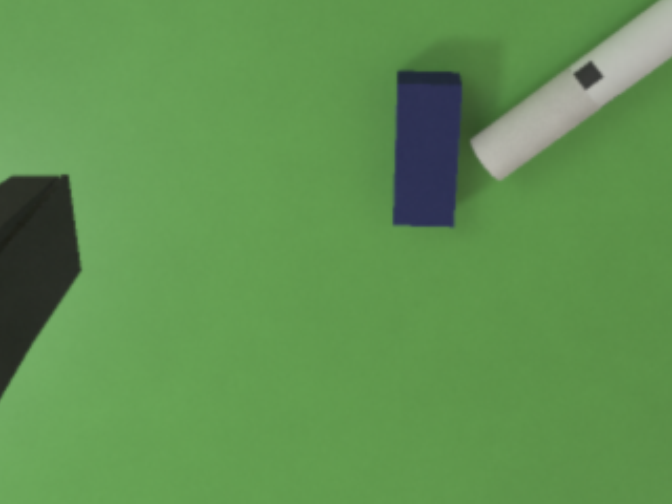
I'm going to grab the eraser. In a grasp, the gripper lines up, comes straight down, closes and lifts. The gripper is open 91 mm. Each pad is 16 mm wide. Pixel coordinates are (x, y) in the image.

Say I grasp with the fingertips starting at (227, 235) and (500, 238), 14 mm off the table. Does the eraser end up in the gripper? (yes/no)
no
